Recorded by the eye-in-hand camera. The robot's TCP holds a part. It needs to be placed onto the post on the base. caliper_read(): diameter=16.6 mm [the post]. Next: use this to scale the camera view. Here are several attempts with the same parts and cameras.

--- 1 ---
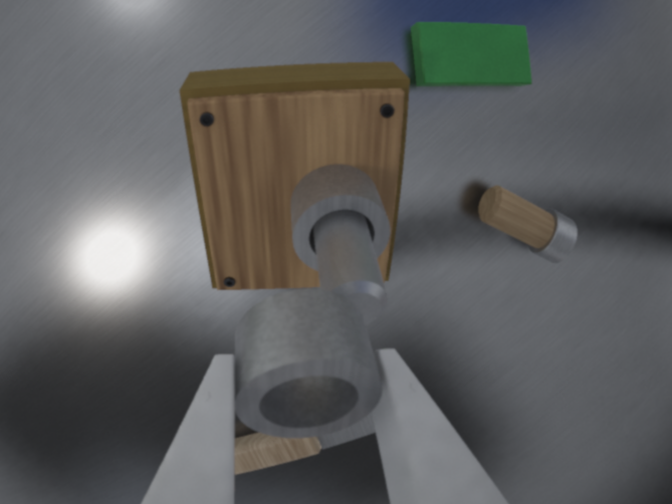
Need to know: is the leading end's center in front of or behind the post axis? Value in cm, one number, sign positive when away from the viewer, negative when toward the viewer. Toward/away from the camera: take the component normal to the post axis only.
-0.40
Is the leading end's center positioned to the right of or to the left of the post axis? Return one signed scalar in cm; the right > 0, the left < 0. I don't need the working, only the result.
-1.38
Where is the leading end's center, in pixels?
(300, 335)
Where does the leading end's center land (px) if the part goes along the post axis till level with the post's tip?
(298, 307)

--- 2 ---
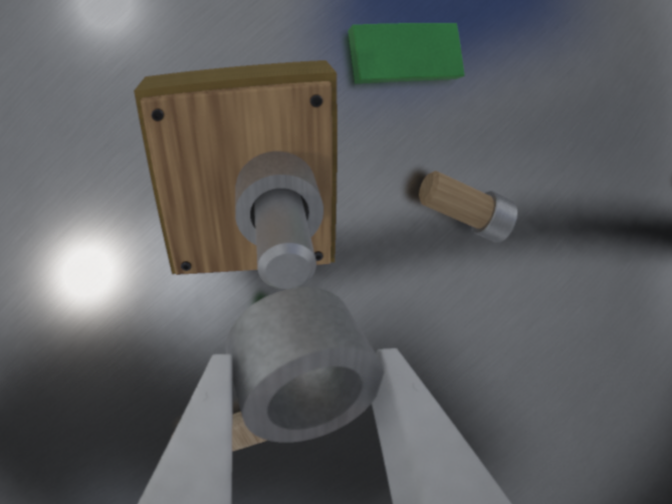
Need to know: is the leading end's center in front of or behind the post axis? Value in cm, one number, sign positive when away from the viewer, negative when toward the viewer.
-0.23
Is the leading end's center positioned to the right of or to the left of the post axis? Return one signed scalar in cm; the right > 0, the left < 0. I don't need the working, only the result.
-0.16
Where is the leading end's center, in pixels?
(289, 337)
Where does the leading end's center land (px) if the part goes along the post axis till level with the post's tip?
(281, 265)

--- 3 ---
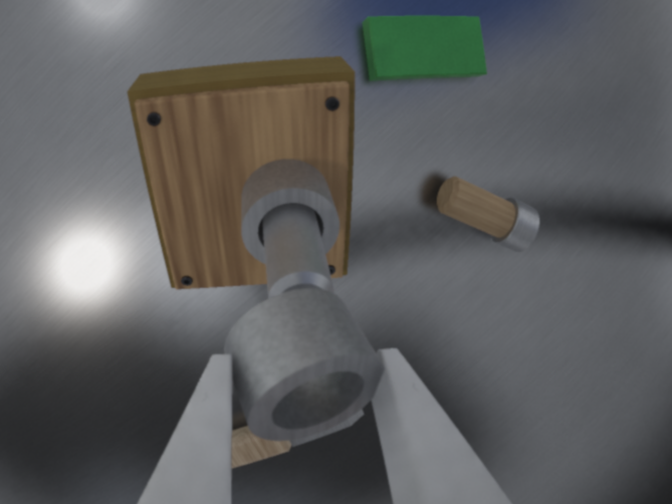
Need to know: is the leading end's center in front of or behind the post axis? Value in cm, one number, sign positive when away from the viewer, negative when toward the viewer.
-0.12
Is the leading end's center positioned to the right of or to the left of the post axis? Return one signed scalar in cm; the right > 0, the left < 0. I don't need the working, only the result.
-0.45
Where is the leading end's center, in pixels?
(287, 336)
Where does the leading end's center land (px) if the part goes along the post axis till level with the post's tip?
(283, 301)

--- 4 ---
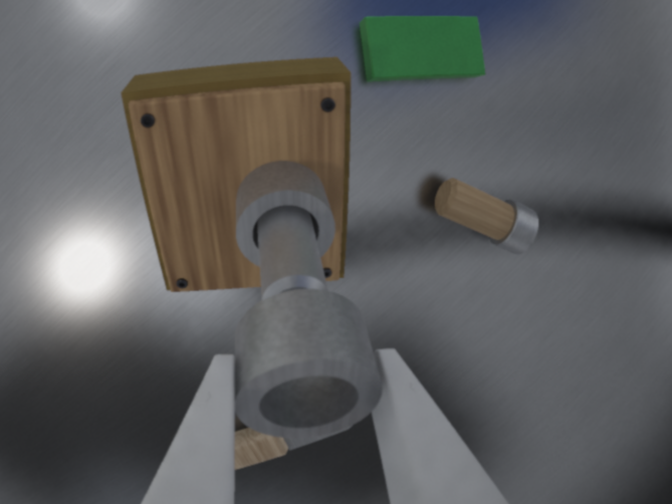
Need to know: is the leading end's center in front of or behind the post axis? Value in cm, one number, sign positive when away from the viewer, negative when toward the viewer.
0.00
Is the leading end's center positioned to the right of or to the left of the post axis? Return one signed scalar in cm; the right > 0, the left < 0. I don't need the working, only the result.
0.00
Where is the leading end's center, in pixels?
(300, 335)
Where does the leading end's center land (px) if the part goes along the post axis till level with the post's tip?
(296, 305)

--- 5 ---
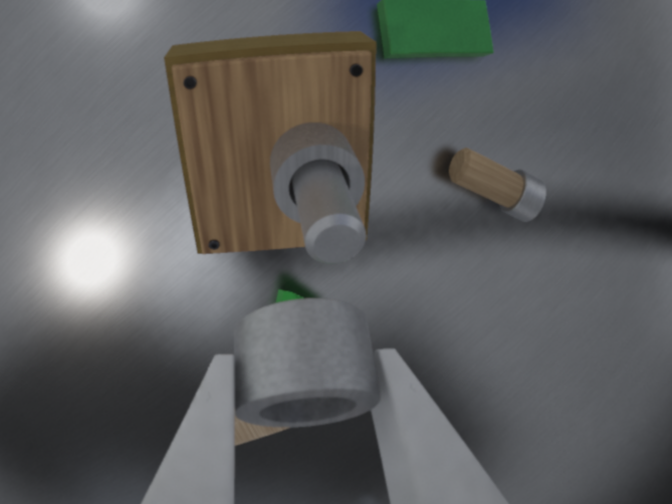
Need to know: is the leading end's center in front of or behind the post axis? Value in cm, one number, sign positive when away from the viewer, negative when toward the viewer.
0.15
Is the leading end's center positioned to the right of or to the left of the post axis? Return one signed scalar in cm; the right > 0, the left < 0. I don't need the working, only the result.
-1.28
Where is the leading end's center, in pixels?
(300, 330)
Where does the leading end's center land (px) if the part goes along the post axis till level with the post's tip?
(290, 259)

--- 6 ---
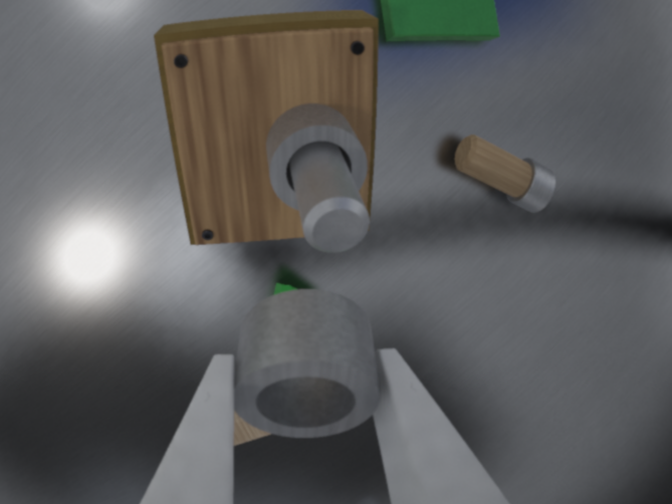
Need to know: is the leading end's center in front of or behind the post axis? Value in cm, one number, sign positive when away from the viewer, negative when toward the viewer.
1.27
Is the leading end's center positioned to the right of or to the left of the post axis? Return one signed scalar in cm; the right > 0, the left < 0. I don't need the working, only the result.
-1.25
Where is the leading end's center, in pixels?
(305, 334)
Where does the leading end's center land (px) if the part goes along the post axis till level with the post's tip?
(297, 279)

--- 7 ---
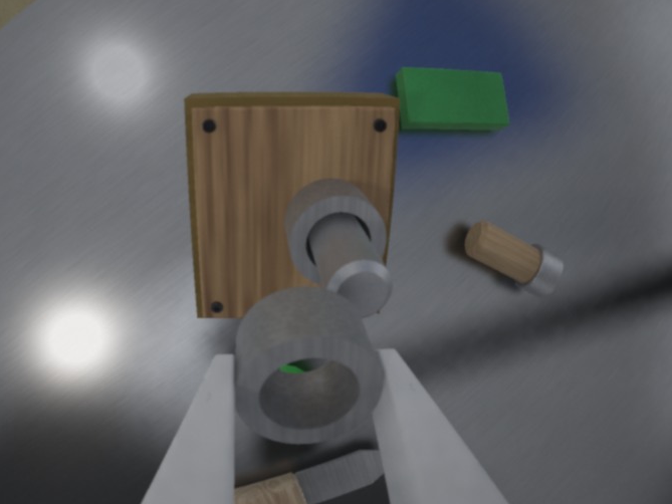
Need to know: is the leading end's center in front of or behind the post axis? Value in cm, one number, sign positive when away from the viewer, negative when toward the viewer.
0.33
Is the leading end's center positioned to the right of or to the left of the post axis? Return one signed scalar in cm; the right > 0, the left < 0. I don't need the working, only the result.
-1.67
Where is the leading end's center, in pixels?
(300, 340)
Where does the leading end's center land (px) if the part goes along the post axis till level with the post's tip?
(298, 326)

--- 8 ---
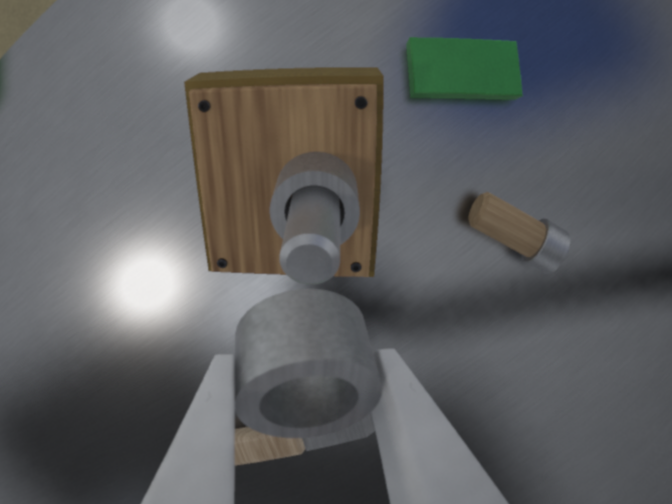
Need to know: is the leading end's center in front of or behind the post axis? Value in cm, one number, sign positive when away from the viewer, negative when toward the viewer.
0.33
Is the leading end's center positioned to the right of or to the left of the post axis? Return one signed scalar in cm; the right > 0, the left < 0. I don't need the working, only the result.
-0.01
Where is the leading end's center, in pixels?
(300, 335)
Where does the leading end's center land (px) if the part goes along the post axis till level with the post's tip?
(307, 274)
